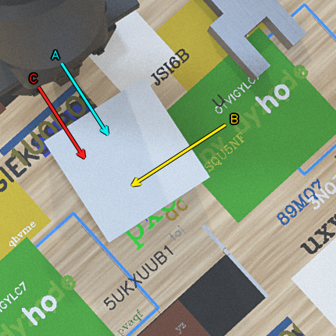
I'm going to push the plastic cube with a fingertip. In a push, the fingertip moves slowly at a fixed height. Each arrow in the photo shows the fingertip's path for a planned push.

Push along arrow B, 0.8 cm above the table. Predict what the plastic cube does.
It slides, and turns clockwise by about 25° (seen from above).
